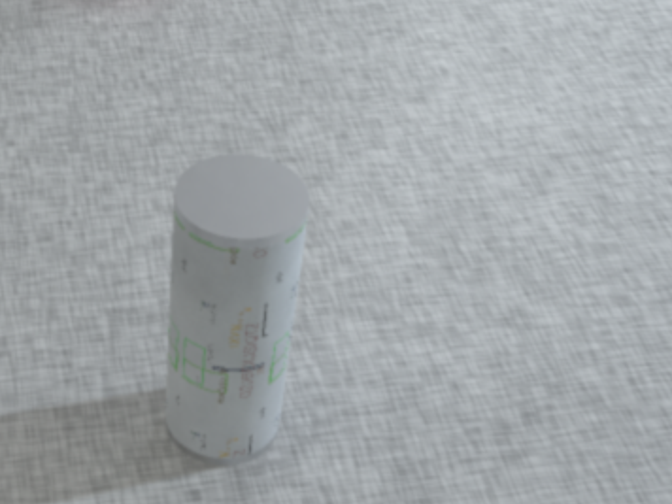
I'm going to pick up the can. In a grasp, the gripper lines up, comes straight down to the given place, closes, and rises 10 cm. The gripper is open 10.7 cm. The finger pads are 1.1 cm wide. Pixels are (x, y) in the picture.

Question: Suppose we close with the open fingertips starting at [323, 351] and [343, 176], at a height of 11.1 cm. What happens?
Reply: The fingers miss it, and close on air.
